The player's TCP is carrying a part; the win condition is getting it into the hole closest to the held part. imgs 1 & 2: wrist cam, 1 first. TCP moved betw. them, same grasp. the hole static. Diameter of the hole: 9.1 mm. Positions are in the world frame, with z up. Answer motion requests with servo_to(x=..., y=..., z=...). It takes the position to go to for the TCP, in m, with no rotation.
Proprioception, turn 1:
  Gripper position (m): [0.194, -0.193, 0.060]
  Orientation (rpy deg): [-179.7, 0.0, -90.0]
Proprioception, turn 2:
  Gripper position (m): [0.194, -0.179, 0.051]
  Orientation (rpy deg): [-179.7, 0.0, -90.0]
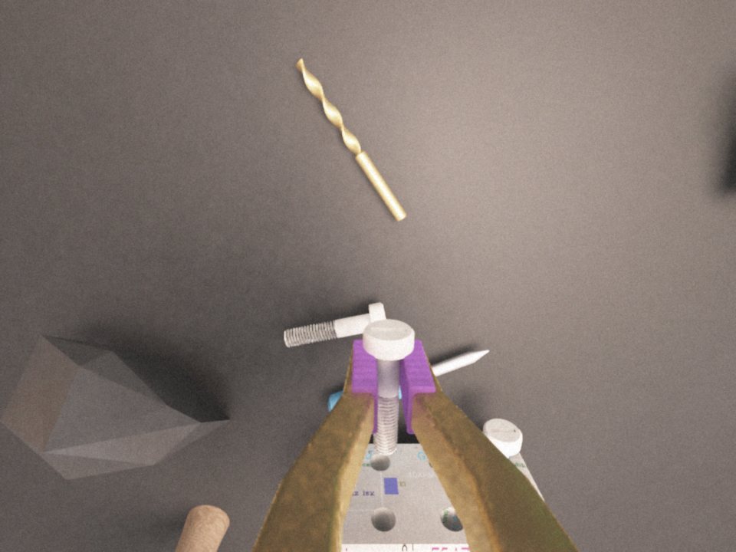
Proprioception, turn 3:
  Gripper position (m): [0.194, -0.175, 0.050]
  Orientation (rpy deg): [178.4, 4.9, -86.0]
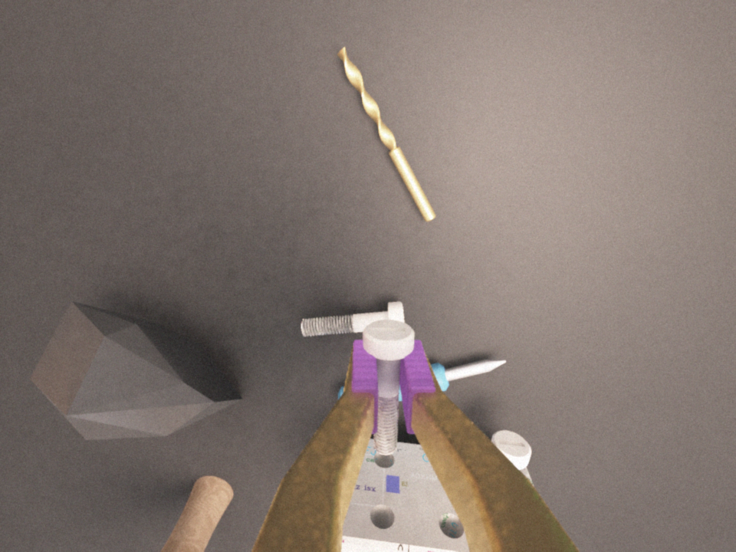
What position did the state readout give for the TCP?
[0.194, -0.175, 0.050]

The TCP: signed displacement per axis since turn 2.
[0.000, 0.004, -0.001]

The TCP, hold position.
servo_to(x=0.194, y=-0.175, z=0.050)
